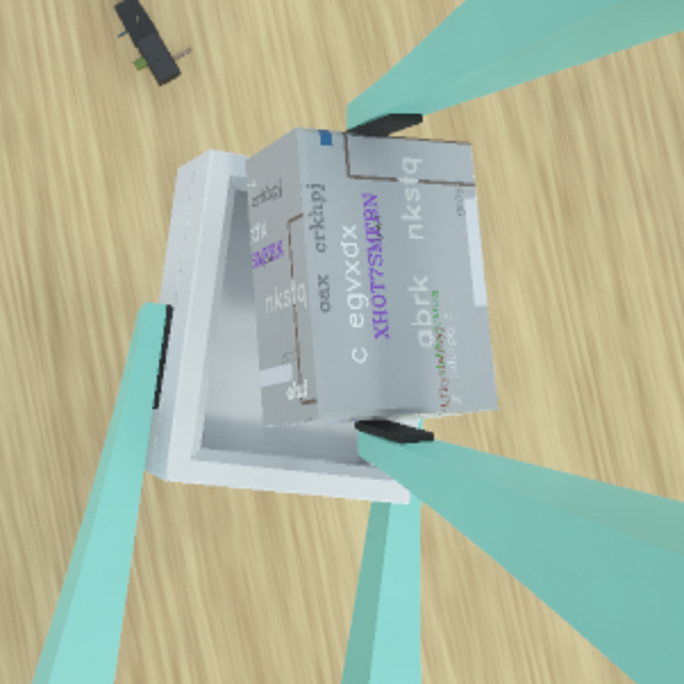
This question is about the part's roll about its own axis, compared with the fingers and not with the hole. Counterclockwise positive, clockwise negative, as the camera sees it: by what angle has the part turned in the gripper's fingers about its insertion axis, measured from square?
-3°
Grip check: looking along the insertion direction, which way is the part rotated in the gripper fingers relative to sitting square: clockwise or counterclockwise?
Clockwise
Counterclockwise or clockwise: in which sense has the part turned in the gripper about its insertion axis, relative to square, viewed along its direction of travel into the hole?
Clockwise
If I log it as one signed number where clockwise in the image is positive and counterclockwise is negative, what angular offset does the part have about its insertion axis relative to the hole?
-9°
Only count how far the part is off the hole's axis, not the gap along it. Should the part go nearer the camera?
Yes
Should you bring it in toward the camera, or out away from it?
In toward the camera
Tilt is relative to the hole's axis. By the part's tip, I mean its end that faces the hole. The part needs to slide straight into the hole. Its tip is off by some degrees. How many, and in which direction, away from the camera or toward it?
8 degrees, toward the camera.
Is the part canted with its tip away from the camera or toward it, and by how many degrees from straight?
Tip toward the camera, 8°
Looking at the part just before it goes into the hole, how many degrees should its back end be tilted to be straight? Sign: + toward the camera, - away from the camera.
+8°
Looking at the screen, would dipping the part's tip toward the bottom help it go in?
No
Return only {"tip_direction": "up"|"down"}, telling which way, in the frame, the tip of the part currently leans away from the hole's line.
{"tip_direction": "down"}
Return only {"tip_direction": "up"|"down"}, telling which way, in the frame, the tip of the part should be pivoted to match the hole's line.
{"tip_direction": "up"}
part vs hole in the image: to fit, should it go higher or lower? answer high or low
low
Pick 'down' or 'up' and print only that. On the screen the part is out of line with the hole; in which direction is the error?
up
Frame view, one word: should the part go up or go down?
down
